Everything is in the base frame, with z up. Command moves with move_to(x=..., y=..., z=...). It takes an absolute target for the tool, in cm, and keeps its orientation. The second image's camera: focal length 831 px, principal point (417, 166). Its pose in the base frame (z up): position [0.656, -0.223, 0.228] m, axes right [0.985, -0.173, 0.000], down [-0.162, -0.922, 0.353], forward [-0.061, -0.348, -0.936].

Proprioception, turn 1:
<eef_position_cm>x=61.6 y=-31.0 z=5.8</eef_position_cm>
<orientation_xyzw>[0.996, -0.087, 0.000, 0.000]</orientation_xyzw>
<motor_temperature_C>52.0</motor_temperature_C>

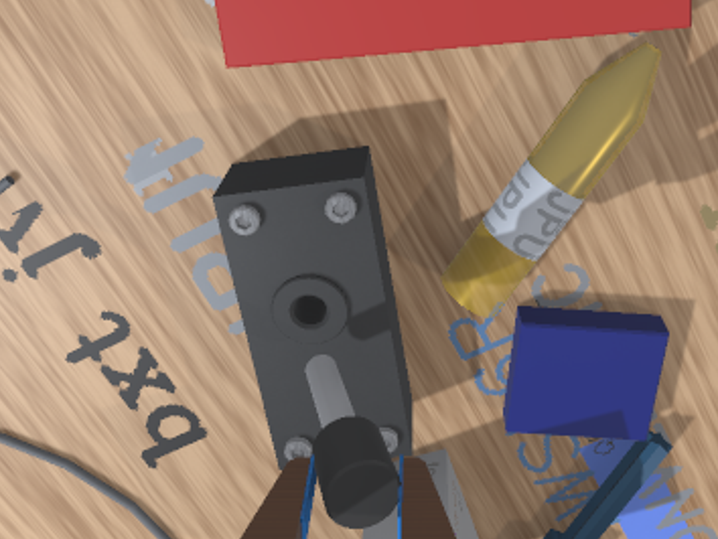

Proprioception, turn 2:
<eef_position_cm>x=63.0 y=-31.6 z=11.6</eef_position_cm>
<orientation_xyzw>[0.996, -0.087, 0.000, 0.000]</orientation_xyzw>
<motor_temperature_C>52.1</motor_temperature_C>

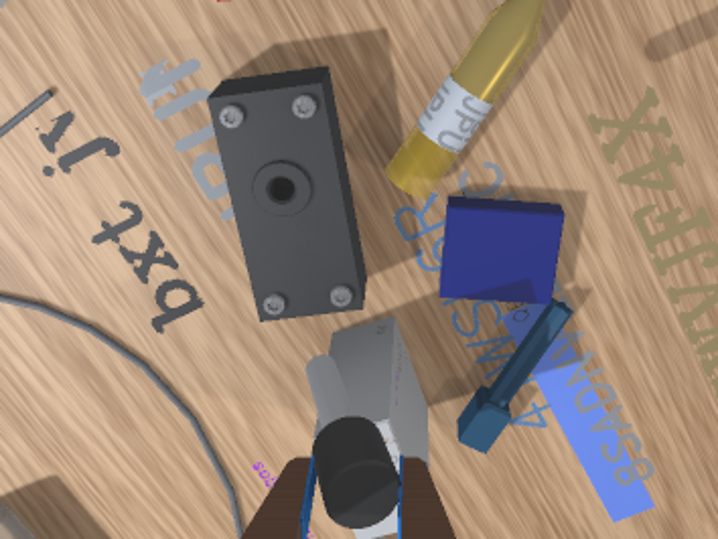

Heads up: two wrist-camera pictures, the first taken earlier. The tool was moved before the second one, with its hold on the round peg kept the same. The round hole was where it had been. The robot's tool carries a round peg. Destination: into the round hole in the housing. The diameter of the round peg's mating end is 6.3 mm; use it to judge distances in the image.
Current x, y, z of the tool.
x=63.0 y=-31.6 z=11.6
